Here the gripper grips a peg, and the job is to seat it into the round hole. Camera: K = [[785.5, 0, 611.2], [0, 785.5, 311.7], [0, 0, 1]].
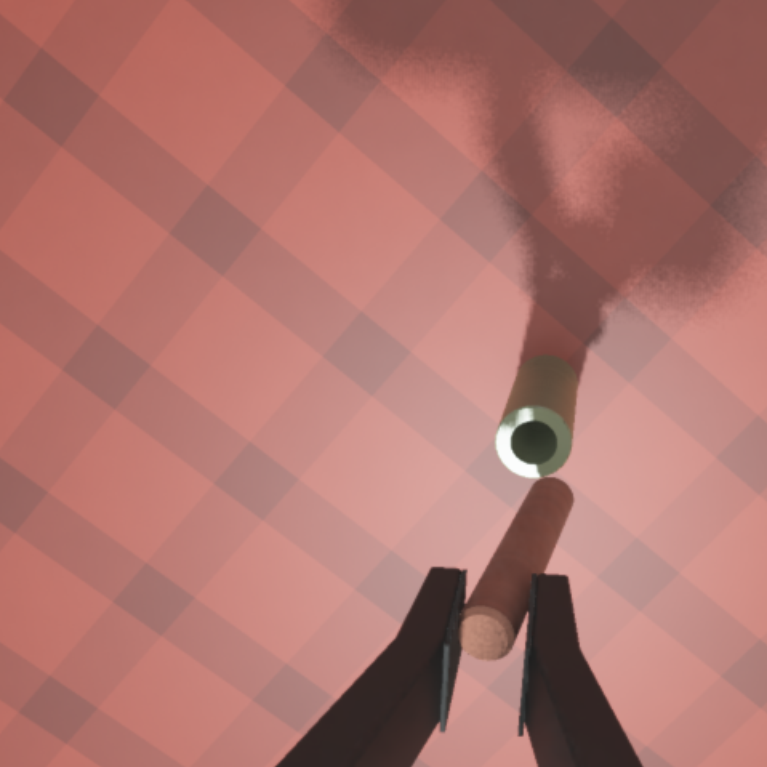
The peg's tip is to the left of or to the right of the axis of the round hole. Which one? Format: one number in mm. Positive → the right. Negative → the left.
6.3
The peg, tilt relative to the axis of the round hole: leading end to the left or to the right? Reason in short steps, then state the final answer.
Leading end at (552, 495)
50 mm back along its center line: (483, 637)
If it were straight, that would be at (532, 636)
The difference has a component of 49.1 px to the left
At about 6.2 px/mm, that's 49.1 / 6.2 = 7.9 mm
Its rear end leans asin(7.9 / 50) = 9° that way, so its leading end points to the right
So: right
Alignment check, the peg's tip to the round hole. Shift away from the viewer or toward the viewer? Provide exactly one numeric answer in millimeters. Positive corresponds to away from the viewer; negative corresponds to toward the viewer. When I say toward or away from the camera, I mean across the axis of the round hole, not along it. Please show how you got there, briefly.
Leading end at (552, 495), round hole at (533, 442)
Gap along the axis ≈ 7.2 mm
Pushed straight in, it lands at (554, 481)
Its miss has a component of 35.1 px away from the viewer
Scale that way ≈ 4.03 px/mm
Offset = 35.1 / 4.03 = 8.7 mm
So: -8.7
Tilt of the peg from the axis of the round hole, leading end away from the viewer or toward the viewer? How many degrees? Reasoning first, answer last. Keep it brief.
Leading end at (552, 495)
50 mm back along its center line: (483, 637)
If it were straight, that would be at (532, 636)
The difference has a component of 10.8 px away from the viewer
At about 5.45 px/mm, that's 10.8 / 5.45 = 2.0 mm
Its rear end leans asin(2.0 / 50) = 2° that way, so its leading end points toward the viewer
So: 2° toward
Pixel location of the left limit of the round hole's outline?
(510, 438)
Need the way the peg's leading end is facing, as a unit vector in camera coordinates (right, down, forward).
[0.15, -0.23, 0.96]
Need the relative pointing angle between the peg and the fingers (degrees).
11
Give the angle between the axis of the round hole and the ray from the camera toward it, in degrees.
23
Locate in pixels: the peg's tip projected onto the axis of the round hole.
(530, 455)
